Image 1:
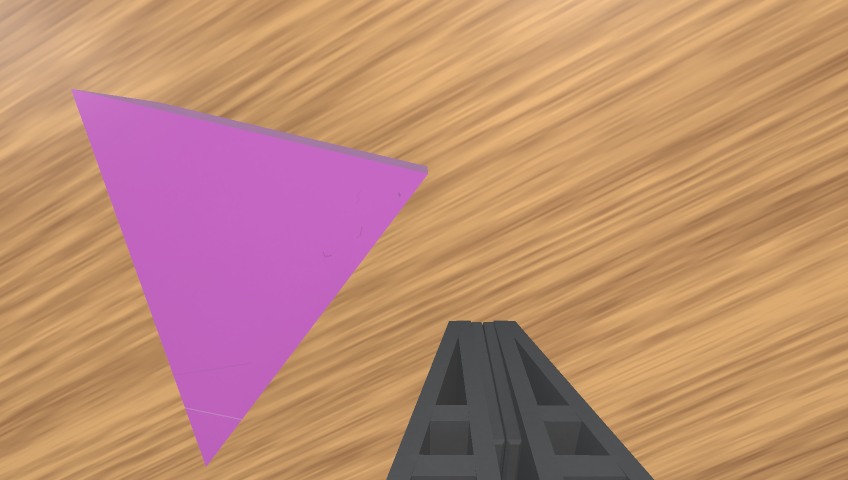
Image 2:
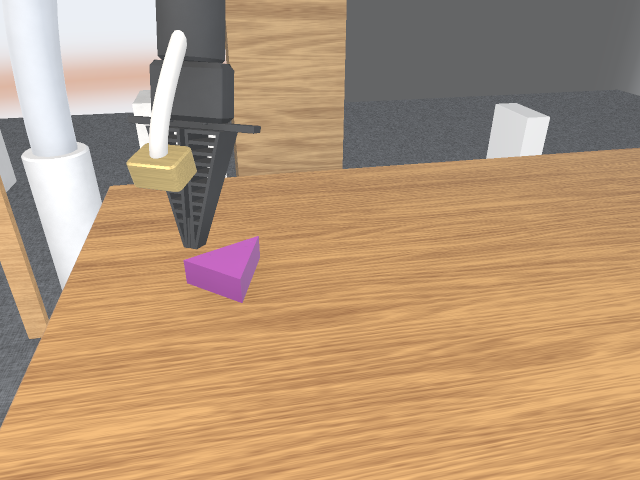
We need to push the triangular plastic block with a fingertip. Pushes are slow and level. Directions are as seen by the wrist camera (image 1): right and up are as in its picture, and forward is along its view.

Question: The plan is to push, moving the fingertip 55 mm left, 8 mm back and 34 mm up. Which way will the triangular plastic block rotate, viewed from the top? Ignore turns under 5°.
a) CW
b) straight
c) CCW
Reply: c

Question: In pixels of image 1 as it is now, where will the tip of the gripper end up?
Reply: (212, 193)

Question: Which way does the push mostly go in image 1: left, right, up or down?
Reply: left
